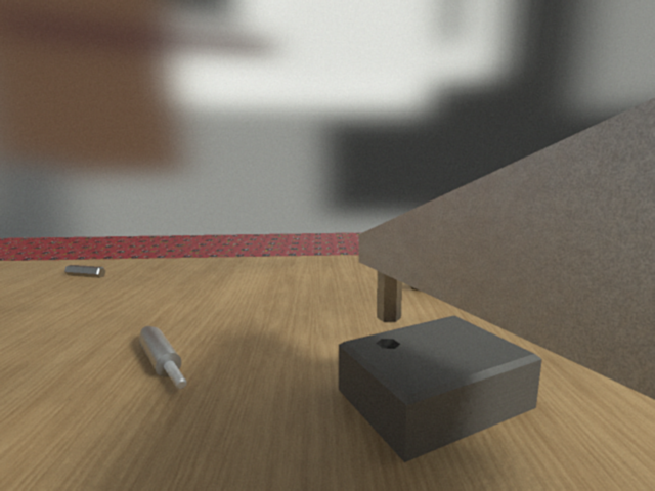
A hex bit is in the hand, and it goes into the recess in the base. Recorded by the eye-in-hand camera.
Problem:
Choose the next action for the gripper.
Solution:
It's lined up and straight, so push it straight in.

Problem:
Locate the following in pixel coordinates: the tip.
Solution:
(388, 319)

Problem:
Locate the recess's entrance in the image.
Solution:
(388, 343)

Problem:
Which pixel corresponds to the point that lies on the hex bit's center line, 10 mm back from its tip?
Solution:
(389, 292)

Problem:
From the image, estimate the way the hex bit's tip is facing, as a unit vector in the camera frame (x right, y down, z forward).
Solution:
[0.01, 0.98, 0.22]

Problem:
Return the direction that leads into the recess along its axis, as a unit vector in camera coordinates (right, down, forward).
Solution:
[0.01, 0.97, 0.23]

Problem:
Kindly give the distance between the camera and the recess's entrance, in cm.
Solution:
14.7 cm

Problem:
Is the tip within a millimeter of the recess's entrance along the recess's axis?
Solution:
No

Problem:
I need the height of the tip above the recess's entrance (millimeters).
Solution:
9.4

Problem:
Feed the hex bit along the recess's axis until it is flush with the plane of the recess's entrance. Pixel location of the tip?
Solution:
(388, 343)

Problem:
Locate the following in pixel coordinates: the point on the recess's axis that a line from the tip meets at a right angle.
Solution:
(388, 319)

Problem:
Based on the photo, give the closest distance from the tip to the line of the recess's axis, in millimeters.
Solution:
0.0
